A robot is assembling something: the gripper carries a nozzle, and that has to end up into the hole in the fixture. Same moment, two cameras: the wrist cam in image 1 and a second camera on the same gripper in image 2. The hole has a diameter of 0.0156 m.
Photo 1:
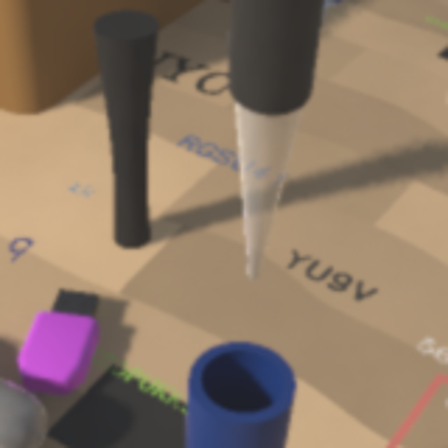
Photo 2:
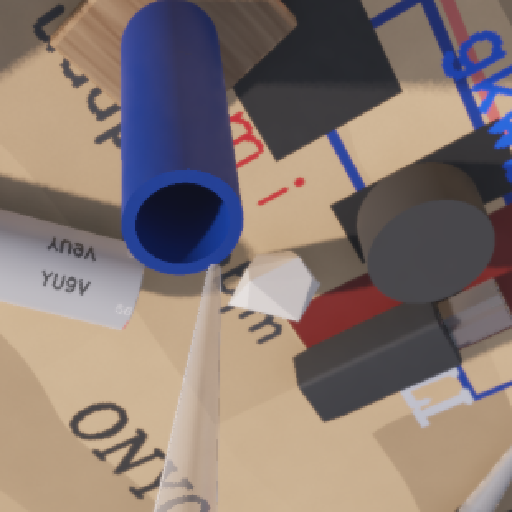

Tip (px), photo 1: [253, 274]
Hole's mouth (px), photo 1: [242, 380]
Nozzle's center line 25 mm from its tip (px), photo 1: [261, 192]
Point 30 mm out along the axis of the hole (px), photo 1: [254, 263]
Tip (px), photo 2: [214, 268]
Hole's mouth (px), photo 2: [182, 224]
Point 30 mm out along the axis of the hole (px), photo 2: [191, 343]
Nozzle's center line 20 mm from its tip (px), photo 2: [201, 380]
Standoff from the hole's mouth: 20.6 mm
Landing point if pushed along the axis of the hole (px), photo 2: [206, 190]
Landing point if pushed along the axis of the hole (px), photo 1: [245, 352]

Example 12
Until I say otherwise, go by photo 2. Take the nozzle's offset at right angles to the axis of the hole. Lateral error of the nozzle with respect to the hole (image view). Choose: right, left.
Right

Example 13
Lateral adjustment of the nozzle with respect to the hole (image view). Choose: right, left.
Left

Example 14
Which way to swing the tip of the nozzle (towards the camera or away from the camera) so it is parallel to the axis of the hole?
Away

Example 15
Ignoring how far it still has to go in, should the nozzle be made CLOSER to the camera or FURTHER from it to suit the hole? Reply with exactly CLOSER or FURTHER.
FURTHER

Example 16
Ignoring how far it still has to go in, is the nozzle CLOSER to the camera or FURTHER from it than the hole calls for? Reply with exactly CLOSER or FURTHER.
CLOSER

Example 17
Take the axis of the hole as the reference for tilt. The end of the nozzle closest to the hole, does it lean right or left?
It leans right.

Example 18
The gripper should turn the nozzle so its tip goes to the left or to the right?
So the tip goes to the left.
